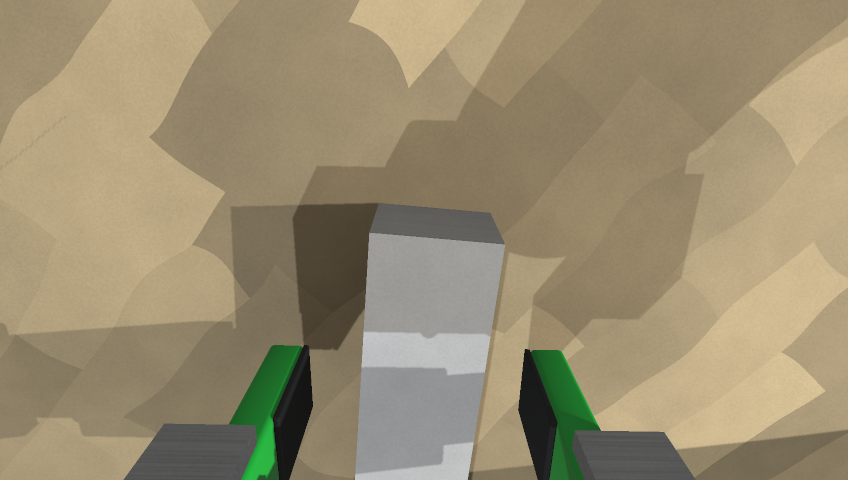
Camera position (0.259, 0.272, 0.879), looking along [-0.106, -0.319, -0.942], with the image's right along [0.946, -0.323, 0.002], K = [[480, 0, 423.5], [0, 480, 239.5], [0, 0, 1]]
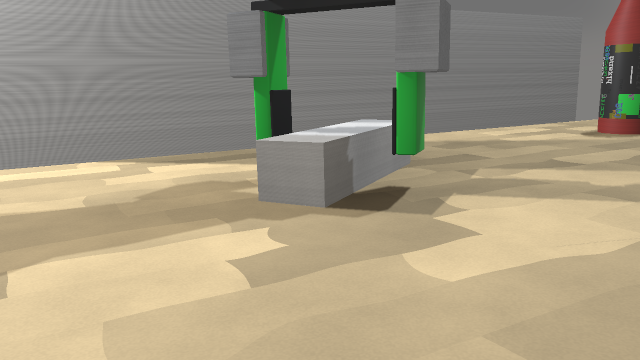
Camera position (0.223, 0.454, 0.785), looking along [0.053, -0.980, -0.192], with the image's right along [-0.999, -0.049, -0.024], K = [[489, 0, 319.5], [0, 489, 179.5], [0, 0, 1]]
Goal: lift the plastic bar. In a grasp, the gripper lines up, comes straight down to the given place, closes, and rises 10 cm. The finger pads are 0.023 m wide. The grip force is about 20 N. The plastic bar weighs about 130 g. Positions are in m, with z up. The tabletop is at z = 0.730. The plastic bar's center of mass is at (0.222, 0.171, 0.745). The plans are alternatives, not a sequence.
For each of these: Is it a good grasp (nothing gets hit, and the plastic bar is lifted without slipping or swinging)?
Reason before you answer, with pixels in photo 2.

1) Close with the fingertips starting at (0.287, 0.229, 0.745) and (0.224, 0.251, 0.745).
Open fingertips: (210, 172) and (343, 179)
Their height above the table: 0.015 m
Way in: clear.
The fingers overlap it by 0.014 m from their tips.
They meet a corner or a slope.
That's too steep for friction to hold.
Answer: No

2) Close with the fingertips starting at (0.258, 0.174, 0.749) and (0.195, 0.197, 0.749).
Open fingertips: (284, 148) and (397, 151)
Their height above the table: 0.019 m
Way in: clear.
The fingers overlap it by 0.010 m from their tips.
Width at the pads: 0.036 m
Once gripped, the pads press on it head-on.
Weight: about 130 g
Center of mass: (347, 153), 0.015 m horizontally from the middle of where it's gripped
The pads can hold that.
Answer: Yes

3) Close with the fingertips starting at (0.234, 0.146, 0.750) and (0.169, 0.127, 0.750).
Open fingertips: (328, 140) and (425, 135)
Their height above the table: 0.020 m
Way in: a finger hits the plastic bar at (330, 127).
Answer: No
